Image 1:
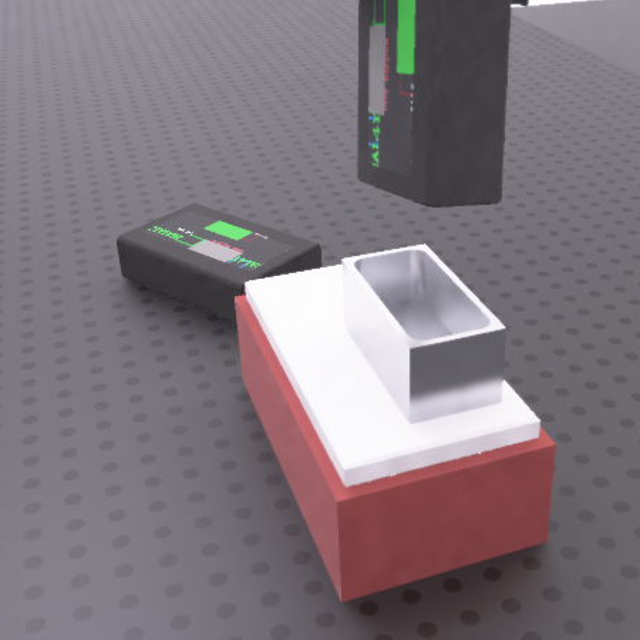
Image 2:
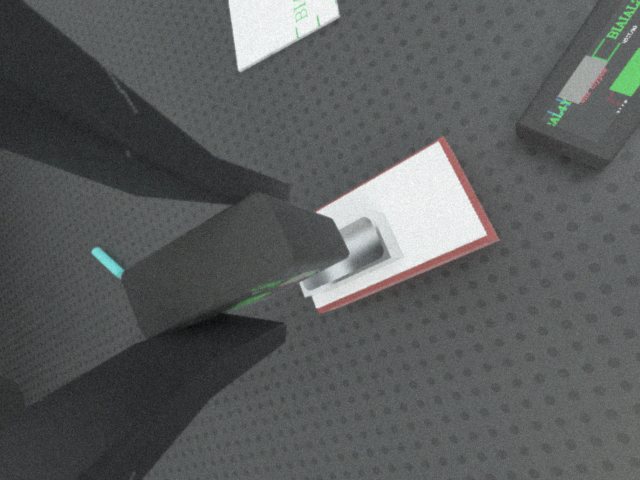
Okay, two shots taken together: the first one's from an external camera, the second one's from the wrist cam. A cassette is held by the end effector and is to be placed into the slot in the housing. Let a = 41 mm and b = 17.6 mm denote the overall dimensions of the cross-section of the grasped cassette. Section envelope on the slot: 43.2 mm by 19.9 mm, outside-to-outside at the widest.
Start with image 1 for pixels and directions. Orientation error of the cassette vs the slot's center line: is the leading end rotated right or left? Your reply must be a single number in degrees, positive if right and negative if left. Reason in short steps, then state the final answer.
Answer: Leading end at (424, 191)
30 mm back along its center line: (428, 51)
If it were straight, that would be at (425, 55)
The difference has a component of 3.0 px right
At about 4.78 px/mm, that's 3.0 / 4.78 = 0.6 mm
Its tail end leans asin(0.6 / 30) = 1° that way, so its leading end points left
So: -1
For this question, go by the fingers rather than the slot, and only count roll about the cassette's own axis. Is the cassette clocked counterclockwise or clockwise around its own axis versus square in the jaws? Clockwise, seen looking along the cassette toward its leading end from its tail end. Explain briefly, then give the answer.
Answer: Across its leading end, its midline runs from (390, 192) to (457, 189)
Square in the fingers, that would run from (387, 189) to (461, 192)
So it's rolled about 30° counterclockwise
So: Counterclockwise
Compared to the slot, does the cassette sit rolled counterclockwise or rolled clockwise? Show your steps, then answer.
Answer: Across its leading end, its midline runs from (390, 192) to (457, 189)
Matched to the slot, that would run from (389, 192) to (458, 189)
So it's rolled about 2° counterclockwise
So: Counterclockwise
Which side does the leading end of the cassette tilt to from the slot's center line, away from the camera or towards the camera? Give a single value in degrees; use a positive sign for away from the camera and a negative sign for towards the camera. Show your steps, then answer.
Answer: If it were straight, the cassette would be seen about 67° from end-on
It's seen about 81° from end-on
Its tail end leans 81 - 67 = 14° away from the camera, so its leading end points towards the camera
So: -14
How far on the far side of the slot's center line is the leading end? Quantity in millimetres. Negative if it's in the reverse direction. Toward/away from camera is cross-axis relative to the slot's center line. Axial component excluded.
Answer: -4.1
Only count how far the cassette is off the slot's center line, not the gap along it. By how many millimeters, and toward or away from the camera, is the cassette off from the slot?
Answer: 4.1 mm toward the camera.
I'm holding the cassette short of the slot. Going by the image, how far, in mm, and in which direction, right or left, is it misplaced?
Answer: 1.3 mm, right
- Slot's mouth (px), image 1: (418, 291)
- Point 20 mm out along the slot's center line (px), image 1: (418, 214)
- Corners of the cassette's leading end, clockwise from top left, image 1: (356, 180), (419, 177), (502, 203), (430, 207)
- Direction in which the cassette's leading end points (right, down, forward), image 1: [-0.02, 0.96, 0.26]
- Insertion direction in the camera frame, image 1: [0.01, 0.87, 0.48]
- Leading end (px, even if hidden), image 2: (295, 259)
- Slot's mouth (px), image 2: (335, 255)
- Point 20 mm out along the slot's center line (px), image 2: (314, 255)
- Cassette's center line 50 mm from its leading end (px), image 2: (232, 265)
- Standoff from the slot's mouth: 27.4 mm
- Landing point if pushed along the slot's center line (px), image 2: (328, 258)
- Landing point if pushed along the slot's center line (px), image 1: (423, 299)
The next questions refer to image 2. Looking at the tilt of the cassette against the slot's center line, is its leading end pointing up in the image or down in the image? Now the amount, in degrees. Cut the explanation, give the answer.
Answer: Up, 1 degree
